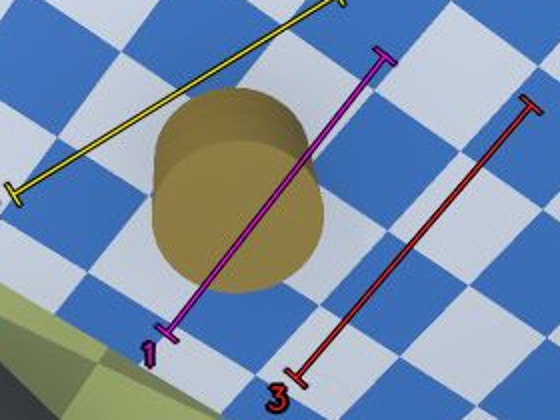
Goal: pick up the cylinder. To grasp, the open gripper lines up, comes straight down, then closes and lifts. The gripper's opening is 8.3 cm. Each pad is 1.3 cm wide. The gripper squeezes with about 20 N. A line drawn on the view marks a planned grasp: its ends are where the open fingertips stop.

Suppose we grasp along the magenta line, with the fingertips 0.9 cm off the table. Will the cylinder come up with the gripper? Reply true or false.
true
